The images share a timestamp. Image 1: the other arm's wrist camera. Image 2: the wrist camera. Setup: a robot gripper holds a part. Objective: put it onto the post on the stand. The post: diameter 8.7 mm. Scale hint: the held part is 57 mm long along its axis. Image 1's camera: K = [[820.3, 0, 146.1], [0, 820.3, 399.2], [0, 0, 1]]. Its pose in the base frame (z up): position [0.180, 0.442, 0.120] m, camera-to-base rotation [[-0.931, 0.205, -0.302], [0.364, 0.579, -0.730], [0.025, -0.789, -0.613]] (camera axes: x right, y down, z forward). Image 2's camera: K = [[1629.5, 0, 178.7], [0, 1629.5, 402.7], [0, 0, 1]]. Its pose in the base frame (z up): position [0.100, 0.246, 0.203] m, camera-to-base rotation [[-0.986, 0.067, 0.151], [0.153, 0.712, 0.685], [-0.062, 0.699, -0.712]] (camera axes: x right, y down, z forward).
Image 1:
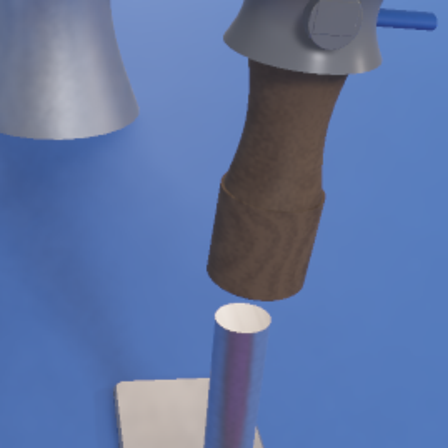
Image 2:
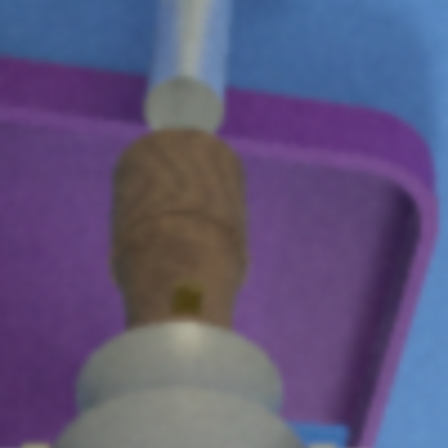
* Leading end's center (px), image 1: [254, 275]
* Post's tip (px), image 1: [243, 317]
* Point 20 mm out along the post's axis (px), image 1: [256, 197]
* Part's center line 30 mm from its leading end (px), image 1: [298, 66]
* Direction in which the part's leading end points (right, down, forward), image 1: [-0.10, 0.77, 0.63]
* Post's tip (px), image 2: [183, 110]
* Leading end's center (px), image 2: [179, 178]
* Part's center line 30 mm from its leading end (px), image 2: [179, 379]
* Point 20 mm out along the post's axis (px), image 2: [172, 222]
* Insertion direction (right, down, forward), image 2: [0.06, -0.70, 0.71]
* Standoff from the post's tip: 9.0 mm
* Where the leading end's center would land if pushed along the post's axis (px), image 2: [184, 130]
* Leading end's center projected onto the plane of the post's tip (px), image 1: [248, 326]

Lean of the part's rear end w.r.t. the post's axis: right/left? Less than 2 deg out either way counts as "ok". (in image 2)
Right

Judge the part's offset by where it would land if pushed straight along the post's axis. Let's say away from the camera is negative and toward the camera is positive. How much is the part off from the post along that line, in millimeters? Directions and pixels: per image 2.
-2.7 mm

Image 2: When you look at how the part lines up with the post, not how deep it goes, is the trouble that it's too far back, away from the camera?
Yes

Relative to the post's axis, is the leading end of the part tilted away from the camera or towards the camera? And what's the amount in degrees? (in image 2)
Towards, 2 deg

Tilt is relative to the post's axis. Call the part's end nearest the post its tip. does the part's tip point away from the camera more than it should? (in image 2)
no

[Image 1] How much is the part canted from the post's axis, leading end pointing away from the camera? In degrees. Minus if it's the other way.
1

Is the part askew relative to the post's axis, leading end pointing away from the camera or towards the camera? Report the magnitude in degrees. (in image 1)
Away, 1 deg
